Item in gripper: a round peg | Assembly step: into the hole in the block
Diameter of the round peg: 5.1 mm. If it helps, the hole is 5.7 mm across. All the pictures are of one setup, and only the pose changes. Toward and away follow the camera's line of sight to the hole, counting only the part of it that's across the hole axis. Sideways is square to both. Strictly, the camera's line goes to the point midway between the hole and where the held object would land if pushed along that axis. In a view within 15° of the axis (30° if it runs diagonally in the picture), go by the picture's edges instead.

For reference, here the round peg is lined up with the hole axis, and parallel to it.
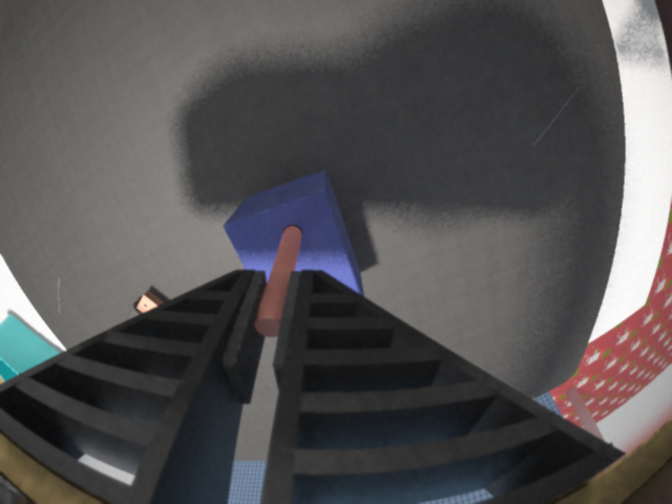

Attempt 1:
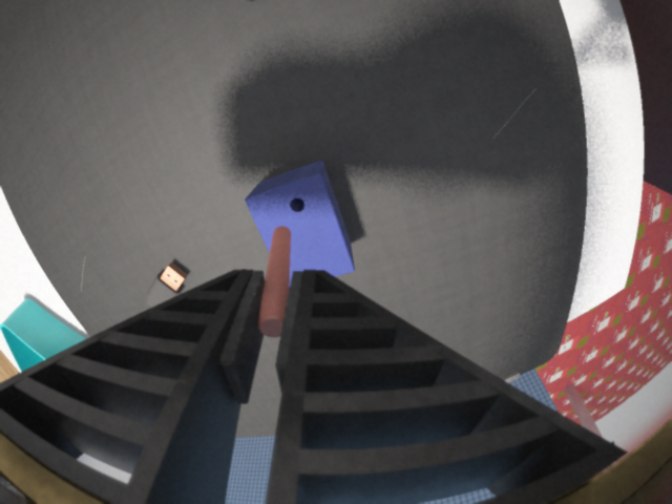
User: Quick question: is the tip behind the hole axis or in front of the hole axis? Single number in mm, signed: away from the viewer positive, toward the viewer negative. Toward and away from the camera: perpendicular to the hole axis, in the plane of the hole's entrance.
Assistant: -1
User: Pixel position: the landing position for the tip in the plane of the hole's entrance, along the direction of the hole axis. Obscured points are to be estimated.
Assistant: (294,200)
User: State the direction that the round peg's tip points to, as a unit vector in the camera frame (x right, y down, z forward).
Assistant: [-0.10, -0.49, 0.87]
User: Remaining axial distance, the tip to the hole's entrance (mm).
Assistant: 30 mm

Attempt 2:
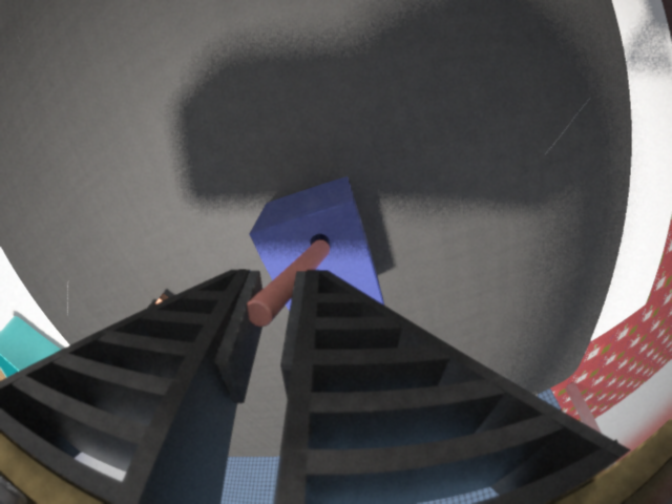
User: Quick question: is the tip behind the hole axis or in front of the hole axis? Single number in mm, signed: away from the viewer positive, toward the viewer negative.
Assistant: +1
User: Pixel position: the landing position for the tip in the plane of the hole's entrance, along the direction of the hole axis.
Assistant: (321,246)
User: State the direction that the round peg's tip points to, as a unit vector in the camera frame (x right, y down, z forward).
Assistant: [0.26, -0.31, 0.91]
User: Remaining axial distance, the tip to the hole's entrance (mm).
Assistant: 2 mm

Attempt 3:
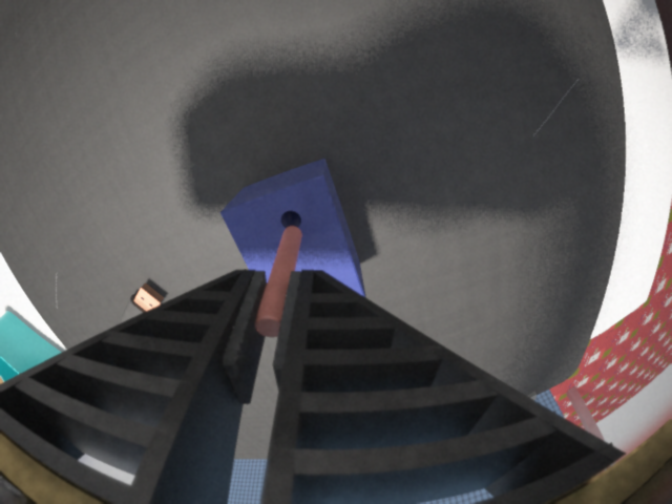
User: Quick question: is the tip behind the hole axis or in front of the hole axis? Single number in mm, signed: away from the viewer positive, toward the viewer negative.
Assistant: +4
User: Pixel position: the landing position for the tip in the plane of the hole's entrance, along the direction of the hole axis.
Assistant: (293,233)
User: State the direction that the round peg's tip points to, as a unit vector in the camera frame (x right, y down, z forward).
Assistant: [0.00, -0.48, 0.87]
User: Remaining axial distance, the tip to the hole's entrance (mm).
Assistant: 0 mm

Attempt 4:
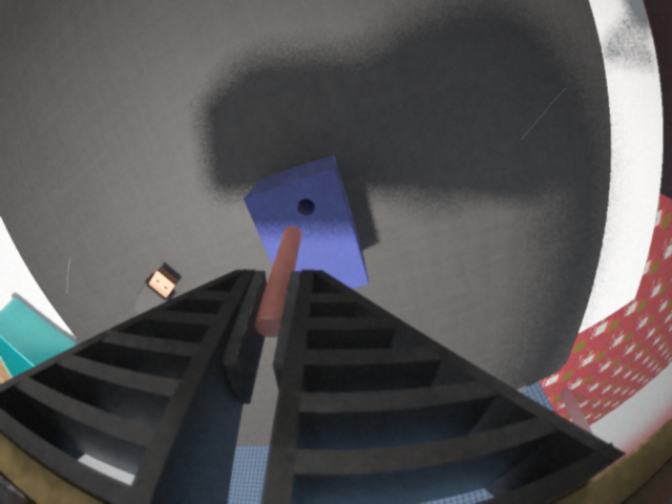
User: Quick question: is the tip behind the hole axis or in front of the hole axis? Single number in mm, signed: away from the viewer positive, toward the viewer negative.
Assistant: +3
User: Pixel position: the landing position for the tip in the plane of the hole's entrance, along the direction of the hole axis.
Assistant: (297,215)
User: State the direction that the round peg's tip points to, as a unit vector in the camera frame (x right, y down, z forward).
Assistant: [0.00, -0.49, 0.87]
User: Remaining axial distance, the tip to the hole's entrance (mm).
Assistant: 14 mm

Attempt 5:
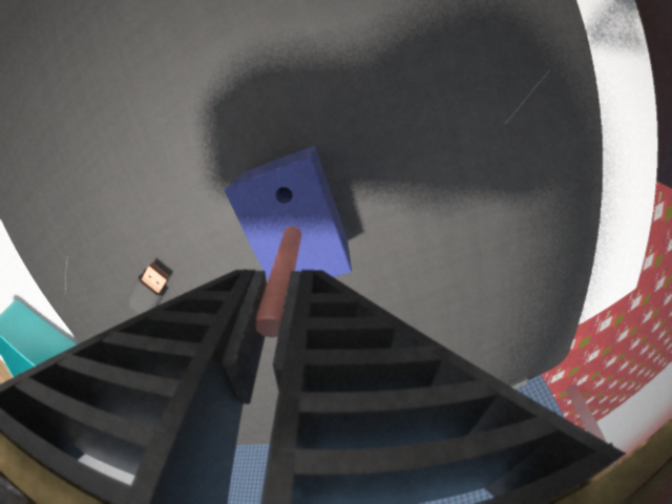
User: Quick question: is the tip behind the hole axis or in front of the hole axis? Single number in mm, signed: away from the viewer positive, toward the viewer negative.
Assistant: +4
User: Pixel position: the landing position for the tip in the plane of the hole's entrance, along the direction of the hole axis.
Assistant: (298,213)
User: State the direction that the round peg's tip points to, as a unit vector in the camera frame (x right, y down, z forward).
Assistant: [0.00, -0.48, 0.87]
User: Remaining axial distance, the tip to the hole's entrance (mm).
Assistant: 16 mm

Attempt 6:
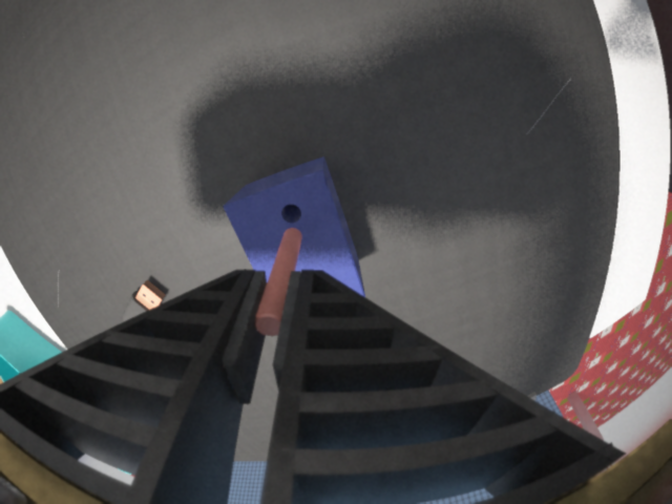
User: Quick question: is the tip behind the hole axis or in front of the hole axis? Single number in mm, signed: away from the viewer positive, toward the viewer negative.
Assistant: +5
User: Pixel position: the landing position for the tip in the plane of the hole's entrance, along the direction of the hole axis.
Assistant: (294,230)
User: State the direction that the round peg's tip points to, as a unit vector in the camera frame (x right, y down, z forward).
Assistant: [0.00, -0.46, 0.89]
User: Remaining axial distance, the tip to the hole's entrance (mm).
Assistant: 4 mm

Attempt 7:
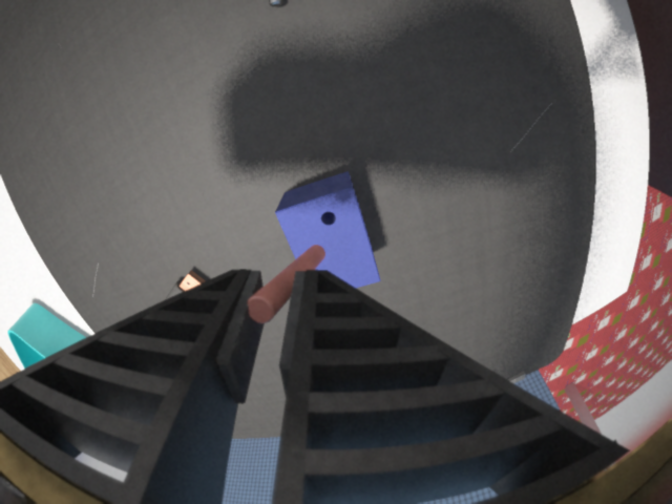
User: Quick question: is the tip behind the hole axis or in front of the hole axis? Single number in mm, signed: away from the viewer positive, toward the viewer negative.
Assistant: -2
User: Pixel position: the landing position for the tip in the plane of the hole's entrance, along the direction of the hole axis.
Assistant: (320,213)
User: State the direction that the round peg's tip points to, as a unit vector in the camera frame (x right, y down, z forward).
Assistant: [0.22, -0.26, 0.94]
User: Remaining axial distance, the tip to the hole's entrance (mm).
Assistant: 30 mm
